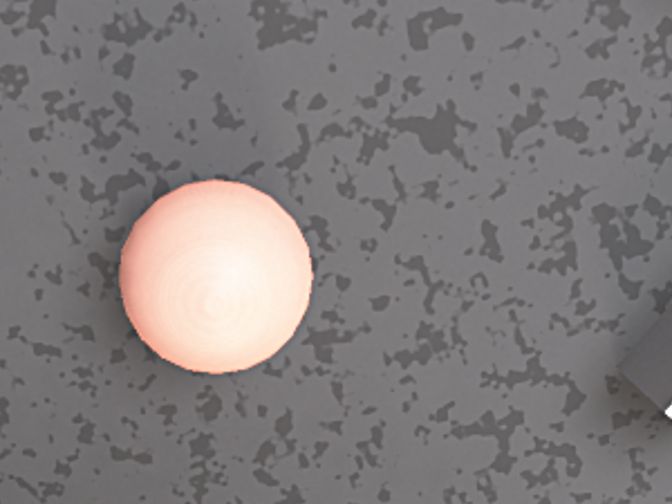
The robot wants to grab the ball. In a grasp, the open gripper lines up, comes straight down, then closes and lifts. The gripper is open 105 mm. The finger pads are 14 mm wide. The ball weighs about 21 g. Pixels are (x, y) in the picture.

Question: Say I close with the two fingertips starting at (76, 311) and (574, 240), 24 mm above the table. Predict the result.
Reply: It's held firmly, and lifts cleanly.
